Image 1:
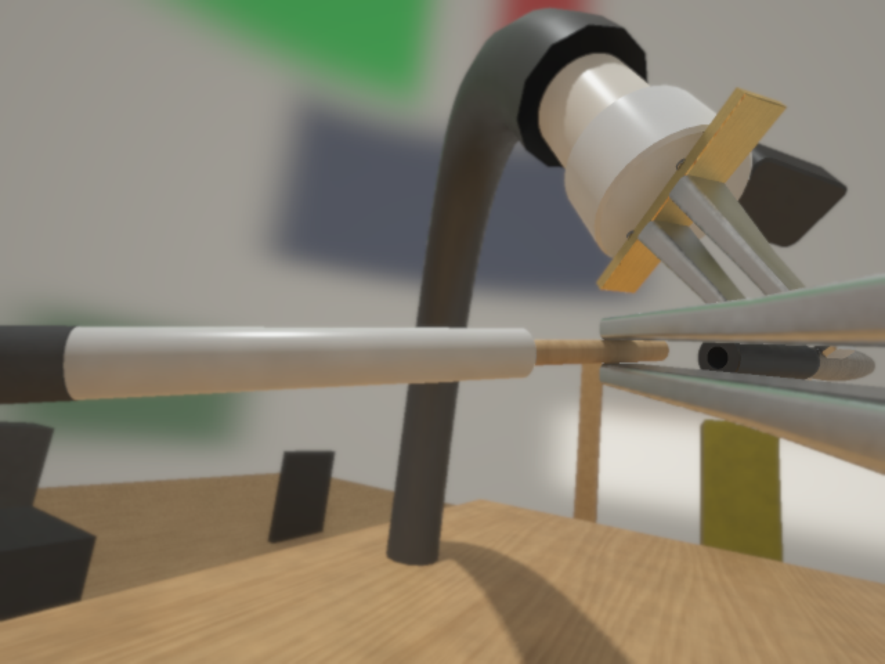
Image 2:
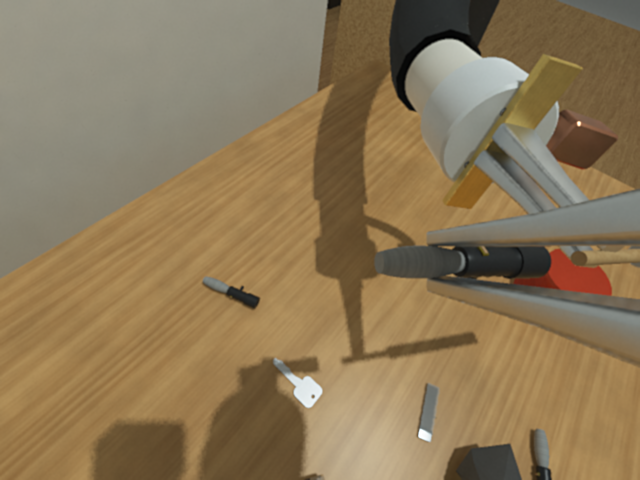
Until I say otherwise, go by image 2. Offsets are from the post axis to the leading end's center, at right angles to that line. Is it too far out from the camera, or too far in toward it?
Too far out from the camera, 3.0 mm.

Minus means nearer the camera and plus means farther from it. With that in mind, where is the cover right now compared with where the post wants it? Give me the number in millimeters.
+3.0 mm

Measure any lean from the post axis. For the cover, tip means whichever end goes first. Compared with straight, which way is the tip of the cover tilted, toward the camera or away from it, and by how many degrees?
Toward the camera, 5.1°
